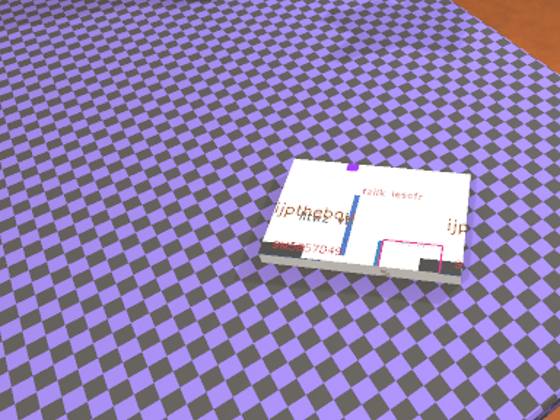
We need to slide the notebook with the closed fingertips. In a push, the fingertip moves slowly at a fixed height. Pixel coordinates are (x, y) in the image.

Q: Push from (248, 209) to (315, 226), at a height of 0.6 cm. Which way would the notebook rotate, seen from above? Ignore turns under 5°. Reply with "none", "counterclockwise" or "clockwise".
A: counterclockwise
